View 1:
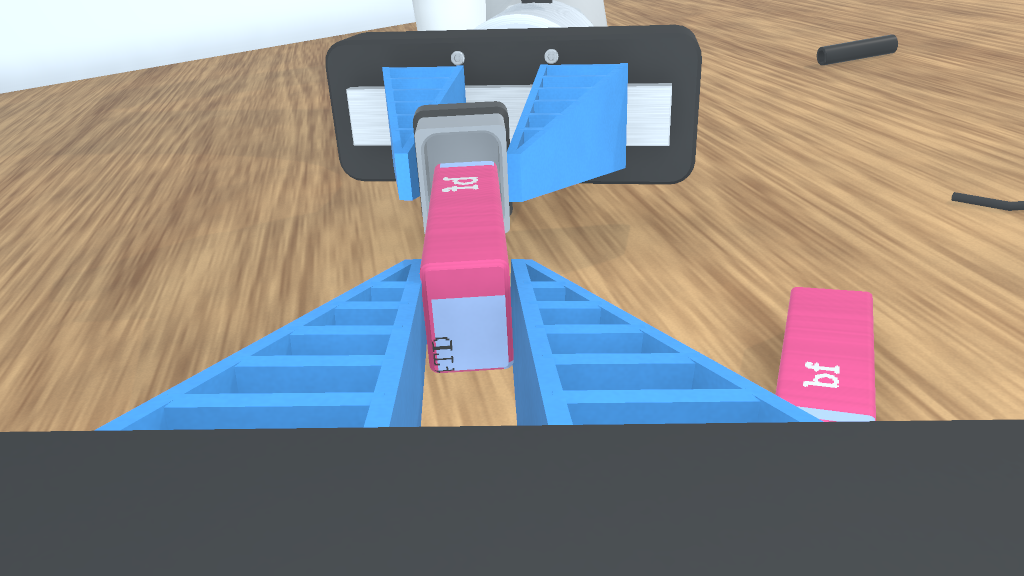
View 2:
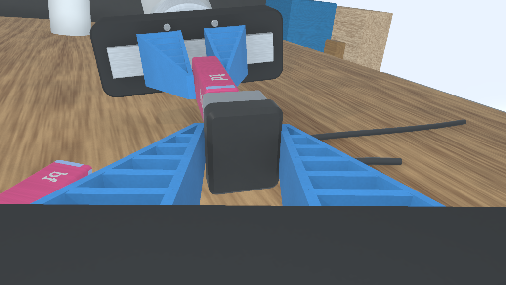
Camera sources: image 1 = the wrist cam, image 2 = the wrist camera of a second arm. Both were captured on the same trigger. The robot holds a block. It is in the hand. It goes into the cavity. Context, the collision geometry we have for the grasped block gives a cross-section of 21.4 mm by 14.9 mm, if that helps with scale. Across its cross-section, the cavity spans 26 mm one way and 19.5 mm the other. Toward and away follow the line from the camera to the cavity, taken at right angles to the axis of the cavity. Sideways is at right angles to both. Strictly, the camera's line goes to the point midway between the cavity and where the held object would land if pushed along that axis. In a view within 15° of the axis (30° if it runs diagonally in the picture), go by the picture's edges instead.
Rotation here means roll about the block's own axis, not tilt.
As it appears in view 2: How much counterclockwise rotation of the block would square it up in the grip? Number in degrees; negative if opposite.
3.8
